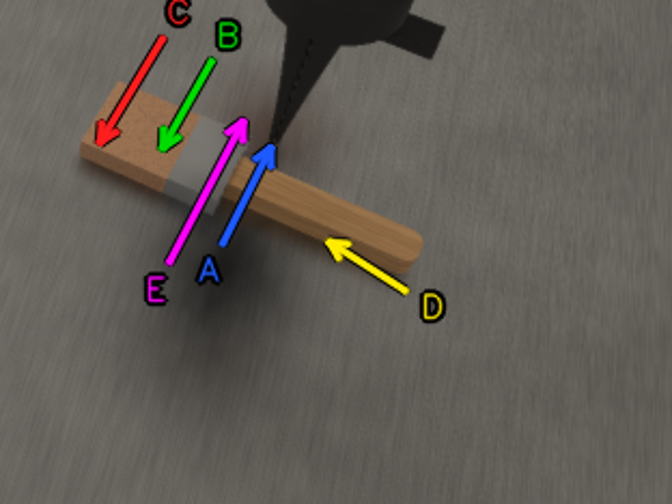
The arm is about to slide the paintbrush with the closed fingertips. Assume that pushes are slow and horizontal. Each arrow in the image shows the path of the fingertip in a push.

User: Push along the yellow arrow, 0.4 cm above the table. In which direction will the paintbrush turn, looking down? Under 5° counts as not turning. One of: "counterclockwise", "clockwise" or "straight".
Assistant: straight
